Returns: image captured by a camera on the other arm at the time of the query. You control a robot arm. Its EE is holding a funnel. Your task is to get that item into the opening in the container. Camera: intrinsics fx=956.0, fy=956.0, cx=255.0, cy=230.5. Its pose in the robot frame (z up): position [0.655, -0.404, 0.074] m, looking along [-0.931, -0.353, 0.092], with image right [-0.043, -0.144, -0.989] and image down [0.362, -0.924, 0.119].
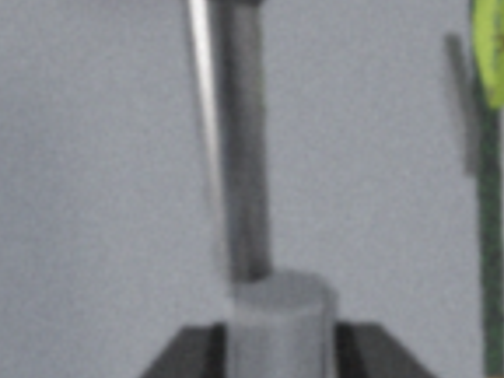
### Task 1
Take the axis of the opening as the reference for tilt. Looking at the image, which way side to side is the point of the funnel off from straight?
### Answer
Right
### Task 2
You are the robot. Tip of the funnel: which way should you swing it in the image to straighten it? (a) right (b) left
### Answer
b
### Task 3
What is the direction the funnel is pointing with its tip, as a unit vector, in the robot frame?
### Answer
[0.06, -1.00, 0.07]
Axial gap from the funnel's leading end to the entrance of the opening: 1 mm
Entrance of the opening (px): (280, 289)
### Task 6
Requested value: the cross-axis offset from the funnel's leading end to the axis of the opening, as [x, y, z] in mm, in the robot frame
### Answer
[4.0, -0.8, -5.4]
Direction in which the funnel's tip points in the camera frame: [0.07, 0.95, 0.30]
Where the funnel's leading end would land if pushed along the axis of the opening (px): (243, 277)
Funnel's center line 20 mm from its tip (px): (231, 137)
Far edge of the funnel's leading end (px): (243, 263)
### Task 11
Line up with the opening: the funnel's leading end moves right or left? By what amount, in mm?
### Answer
Right, 5 mm
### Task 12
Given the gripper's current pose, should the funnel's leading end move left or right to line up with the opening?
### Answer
Right
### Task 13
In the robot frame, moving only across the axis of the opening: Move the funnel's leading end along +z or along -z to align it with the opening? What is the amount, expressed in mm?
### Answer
-z, 5 mm
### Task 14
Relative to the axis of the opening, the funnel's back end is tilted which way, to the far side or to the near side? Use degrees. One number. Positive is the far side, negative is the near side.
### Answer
4
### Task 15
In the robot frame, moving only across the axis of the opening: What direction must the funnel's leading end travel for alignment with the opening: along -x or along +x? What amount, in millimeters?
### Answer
+x, 4 mm
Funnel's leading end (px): (243, 273)
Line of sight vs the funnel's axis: 70 degrees
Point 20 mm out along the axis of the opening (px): (281, 151)
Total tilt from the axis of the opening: 5 degrees
